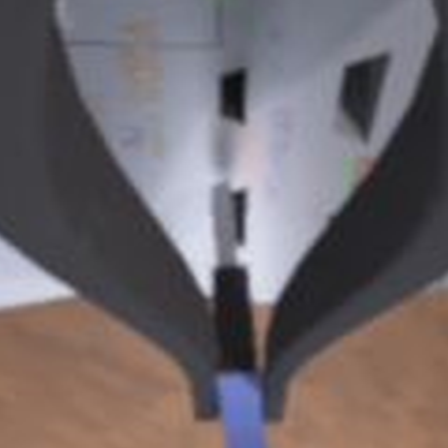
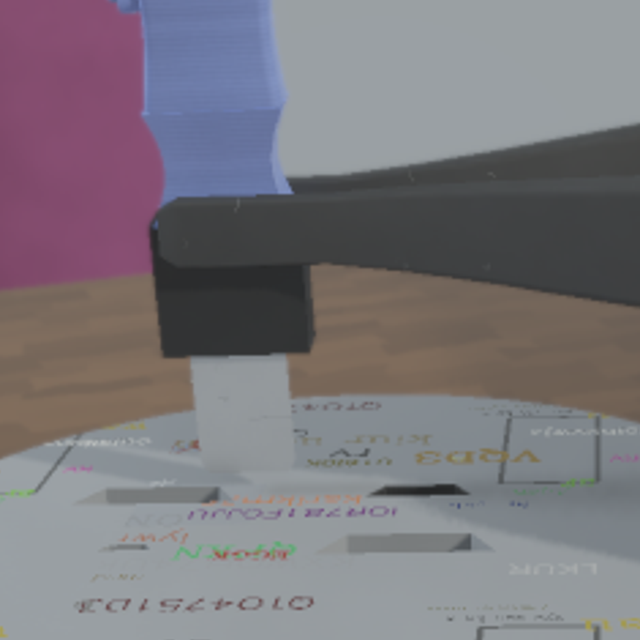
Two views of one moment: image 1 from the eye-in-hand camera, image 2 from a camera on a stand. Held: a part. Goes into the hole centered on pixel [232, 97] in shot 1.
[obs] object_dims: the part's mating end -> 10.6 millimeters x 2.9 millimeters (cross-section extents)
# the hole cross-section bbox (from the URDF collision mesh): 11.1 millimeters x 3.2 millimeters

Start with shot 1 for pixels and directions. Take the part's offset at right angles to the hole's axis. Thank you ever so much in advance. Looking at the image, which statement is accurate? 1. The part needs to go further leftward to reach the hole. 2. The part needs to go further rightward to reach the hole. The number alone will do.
2
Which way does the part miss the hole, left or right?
left
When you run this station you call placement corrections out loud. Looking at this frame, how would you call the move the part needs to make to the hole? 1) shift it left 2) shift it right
2
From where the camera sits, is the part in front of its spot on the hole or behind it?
behind
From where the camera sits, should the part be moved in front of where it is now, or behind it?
in front
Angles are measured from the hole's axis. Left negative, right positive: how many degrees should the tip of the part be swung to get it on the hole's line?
6.9°
